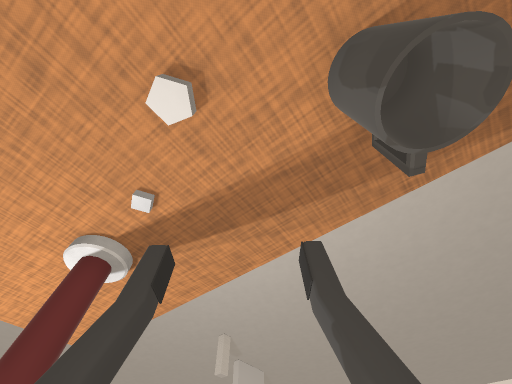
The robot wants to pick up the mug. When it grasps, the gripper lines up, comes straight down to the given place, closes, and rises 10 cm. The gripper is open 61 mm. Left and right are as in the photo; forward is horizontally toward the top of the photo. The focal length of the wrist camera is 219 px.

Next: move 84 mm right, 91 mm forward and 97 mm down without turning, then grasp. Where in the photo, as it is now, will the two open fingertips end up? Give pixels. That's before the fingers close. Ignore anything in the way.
(324, 31) and (422, 28)

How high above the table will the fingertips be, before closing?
68 mm

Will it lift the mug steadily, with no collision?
No.
